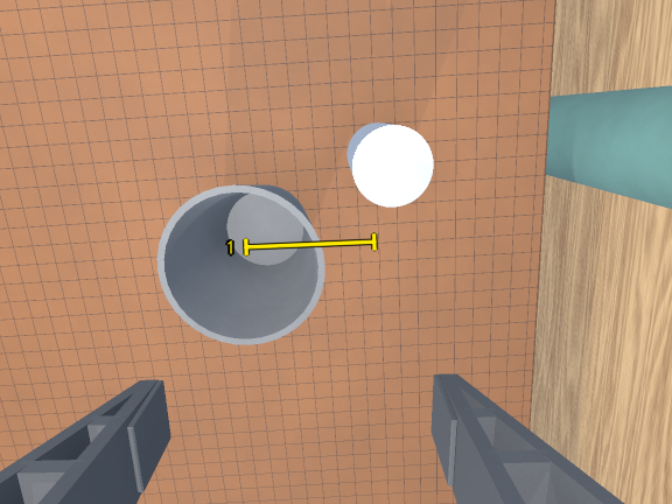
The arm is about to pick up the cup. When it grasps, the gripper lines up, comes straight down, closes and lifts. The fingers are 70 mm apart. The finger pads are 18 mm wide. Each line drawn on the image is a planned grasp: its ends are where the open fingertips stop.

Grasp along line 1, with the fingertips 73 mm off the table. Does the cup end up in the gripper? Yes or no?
Yes
